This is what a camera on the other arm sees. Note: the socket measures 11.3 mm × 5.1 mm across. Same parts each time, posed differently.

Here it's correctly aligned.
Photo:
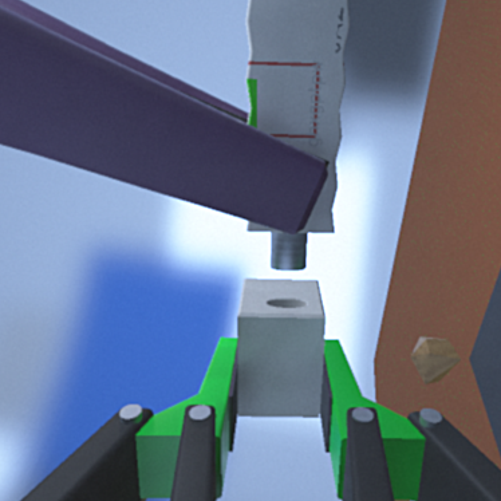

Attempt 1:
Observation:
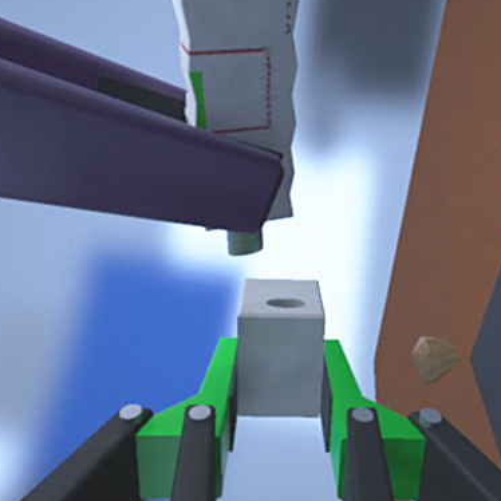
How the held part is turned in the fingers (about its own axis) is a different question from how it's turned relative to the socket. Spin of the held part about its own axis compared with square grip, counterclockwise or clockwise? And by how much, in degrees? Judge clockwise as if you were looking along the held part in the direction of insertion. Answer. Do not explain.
7 degrees counterclockwise
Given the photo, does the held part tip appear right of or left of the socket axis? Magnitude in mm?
11.4 mm left
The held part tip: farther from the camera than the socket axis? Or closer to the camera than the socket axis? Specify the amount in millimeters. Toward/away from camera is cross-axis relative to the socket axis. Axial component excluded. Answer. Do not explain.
0.4 mm farther

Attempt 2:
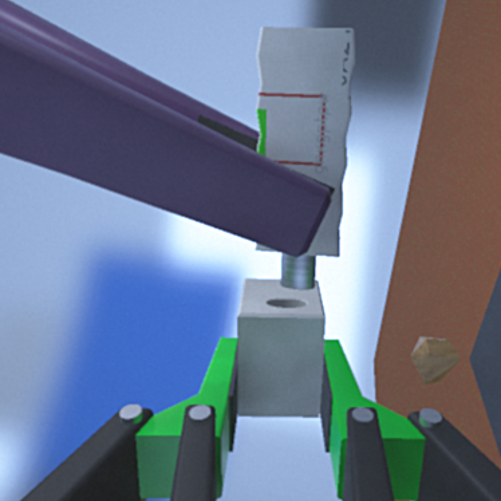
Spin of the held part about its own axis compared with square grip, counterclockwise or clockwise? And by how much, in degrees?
1 degree clockwise
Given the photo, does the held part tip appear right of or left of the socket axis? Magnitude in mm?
2.7 mm right
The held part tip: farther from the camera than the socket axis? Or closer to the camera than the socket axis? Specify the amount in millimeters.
2.3 mm farther

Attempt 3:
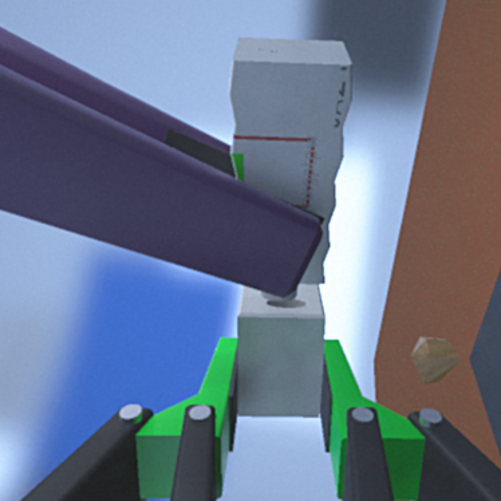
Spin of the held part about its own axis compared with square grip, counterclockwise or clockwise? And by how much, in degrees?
0 degrees
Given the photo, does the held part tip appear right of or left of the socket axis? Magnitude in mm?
2.2 mm left
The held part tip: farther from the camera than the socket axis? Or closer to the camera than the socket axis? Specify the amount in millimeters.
0.2 mm closer

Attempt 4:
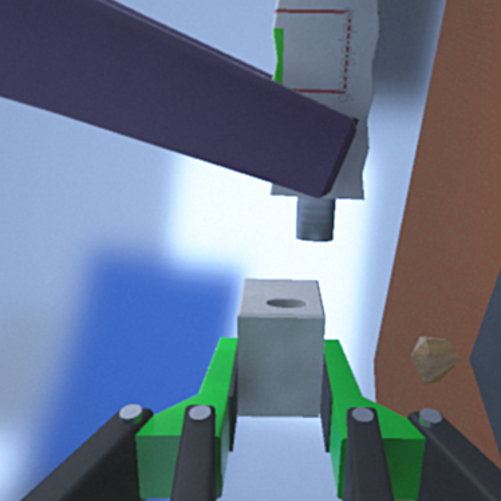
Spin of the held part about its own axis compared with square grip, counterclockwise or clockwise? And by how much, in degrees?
0 degrees
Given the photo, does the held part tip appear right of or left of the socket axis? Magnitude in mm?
6.5 mm right
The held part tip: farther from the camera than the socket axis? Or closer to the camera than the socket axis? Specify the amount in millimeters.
3.2 mm closer

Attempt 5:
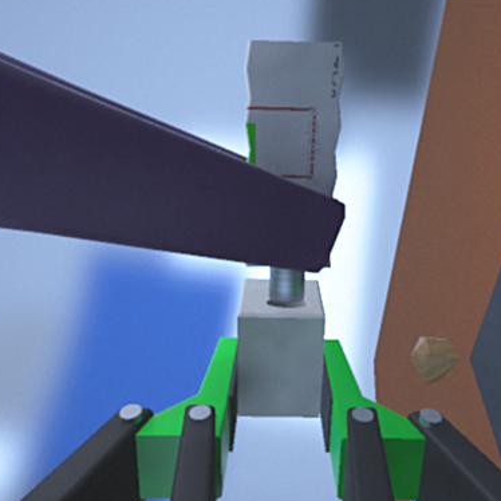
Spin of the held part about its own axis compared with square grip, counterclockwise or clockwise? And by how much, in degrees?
23 degrees clockwise
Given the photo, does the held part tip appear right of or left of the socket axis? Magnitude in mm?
0.2 mm left
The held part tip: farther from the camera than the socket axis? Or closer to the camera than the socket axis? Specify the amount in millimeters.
0.1 mm farther

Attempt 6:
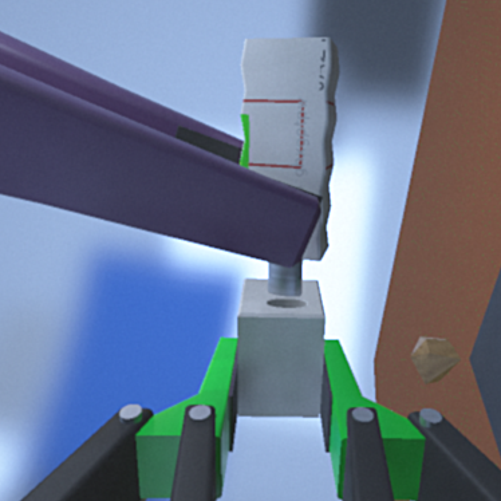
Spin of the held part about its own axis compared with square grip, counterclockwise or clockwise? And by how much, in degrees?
16 degrees clockwise
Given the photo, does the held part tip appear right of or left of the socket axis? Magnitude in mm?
0.8 mm left
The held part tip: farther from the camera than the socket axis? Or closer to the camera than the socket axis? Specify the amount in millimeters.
1.5 mm farther
